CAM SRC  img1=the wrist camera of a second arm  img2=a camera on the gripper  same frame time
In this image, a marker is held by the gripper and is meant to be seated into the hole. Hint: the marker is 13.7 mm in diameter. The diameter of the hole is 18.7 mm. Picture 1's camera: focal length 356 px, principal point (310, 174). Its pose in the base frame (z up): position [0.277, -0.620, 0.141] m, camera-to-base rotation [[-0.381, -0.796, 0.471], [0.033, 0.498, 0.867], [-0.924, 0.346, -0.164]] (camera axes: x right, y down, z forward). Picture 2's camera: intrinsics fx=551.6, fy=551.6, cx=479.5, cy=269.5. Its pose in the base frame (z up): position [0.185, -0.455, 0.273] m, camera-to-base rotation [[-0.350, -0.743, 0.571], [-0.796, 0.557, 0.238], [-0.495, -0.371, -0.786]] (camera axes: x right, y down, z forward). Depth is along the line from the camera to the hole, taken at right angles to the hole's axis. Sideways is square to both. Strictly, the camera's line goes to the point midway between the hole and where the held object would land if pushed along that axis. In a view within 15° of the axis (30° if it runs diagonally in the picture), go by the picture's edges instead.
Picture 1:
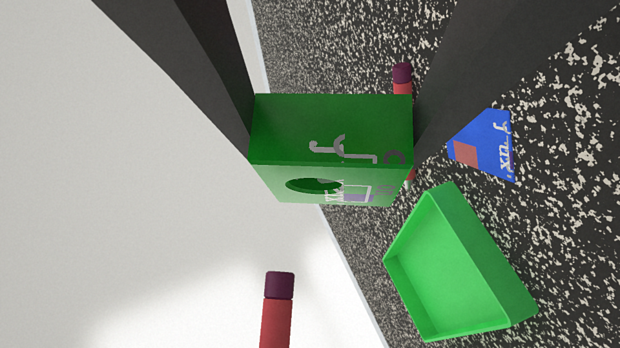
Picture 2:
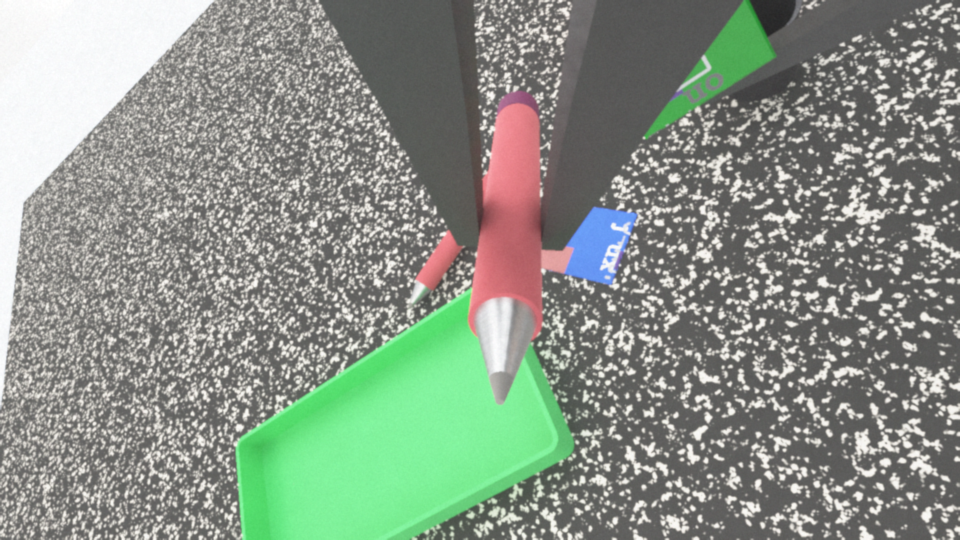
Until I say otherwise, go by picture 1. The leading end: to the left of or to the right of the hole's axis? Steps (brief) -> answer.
Leading end at (280, 271), hole at (315, 186)
Gap along the axis ≈ 27.7 mm
Pushed straight in, it lands at (285, 214)
Its miss has a component of 26.7 px to the left
Scale that way ≈ 2.36 px/mm
Offset = 26.7 / 2.36 = 11.3 mm
So: Left
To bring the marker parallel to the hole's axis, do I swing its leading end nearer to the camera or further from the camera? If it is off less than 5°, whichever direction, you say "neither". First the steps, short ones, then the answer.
If it were straight, the marker would be seen about 88° from end-on
It's seen about 88° from end-on
Its rear end leans 88 - 88 = 0°
So: neither
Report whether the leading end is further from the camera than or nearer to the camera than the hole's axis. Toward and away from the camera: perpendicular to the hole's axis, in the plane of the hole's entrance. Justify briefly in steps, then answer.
Picture 1: leading end at (280, 271), hole at (315, 186)
Picture 2: leading end at (518, 110), hole at (676, 30)
Let g be the gap along the axis, d the offset away from picture 1's camera, and s the offset to the right in picture 1
s ≈ -11.3 mm
In picture 1 it looks 41.3 mm out along the axis: 0.96 g + 0.27 d + 0.01 s = 41.3
In picture 2 it looks -50.7 mm across the axis (right is positive): -0.97 d - 0.25 s = -50.7
Solving: g = 27.6 mm, d = 55.2 mm
So: Further
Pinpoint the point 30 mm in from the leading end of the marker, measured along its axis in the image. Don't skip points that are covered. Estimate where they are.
(274, 341)
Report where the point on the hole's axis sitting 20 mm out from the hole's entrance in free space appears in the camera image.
(311, 244)
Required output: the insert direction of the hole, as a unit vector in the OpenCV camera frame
[0.06, -0.95, 0.30]
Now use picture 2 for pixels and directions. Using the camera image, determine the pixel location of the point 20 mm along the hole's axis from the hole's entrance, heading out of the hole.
(689, 47)
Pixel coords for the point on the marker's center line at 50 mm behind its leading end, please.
(513, 182)
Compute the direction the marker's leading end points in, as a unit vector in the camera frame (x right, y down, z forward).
[0.08, -0.61, 0.79]
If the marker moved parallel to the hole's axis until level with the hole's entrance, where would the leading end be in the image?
(520, 82)
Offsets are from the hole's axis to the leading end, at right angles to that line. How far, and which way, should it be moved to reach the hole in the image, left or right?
56.3 mm right
